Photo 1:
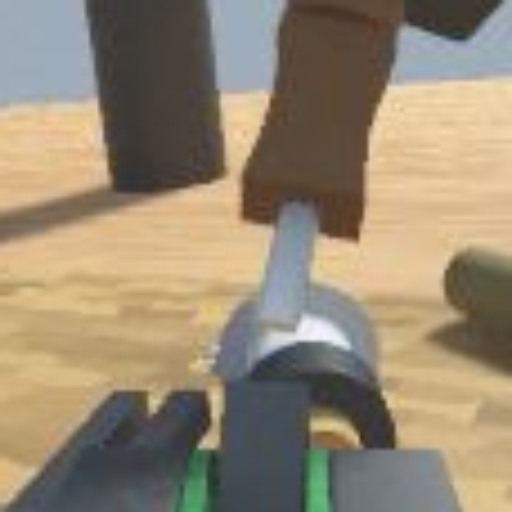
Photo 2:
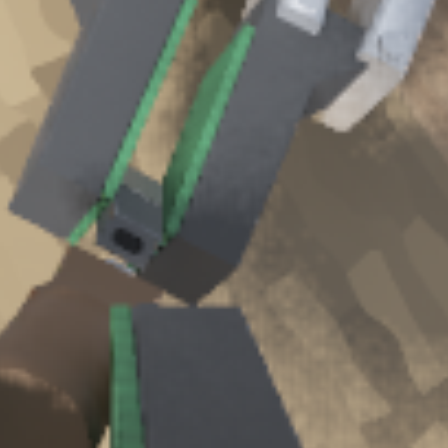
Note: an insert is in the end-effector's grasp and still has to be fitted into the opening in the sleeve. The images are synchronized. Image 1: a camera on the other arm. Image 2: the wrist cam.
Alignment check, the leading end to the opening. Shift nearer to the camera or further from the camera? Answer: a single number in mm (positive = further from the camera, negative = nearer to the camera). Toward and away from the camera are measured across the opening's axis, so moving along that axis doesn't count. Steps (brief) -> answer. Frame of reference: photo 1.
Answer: Photo 1: leading end at (276, 326), opening at (268, 392)
Photo 2: leading end at (117, 270), opening at (128, 241)
Let g be the gap along the axis, d the offset away from photo 1's camera, and s the offset to the right in photo 1
s ≈ 0.3 mm
In photo 1 it looks 6.2 mm out along the axis: 0.9 g - 0.43 d = 6.2
In photo 2 it looks 3.7 mm out along the axis: 0.31 g + 0.89 d - 0.34 s = 3.7
Solving: g = 7.7 mm, d = 1.6 mm
Final answer: -1.6

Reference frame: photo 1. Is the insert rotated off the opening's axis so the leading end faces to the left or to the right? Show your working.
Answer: Leading end at (276, 326)
30 mm back along its center line: (330, 71)
If it were straight, that would be at (291, 72)
The difference has a component of 39.4 px to the right
At about 9.65 px/mm, that's 39.4 / 9.65 = 4.1 mm
Its rear end leans asin(4.1 / 30) = 8° that way, so its leading end points to the left
Final answer: Left
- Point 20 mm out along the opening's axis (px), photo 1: (279, 204)
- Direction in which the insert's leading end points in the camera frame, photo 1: [-0.19, 0.87, -0.46]
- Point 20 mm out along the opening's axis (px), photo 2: (122, 295)
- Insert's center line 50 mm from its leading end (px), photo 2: (31, 413)
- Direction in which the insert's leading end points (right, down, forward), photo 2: [0.22, -0.16, 0.96]
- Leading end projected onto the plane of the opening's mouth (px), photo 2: (119, 251)
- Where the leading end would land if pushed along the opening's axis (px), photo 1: (271, 400)

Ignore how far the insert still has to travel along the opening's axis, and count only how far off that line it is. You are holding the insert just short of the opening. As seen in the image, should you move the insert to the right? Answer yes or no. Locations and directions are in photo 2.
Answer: Yes
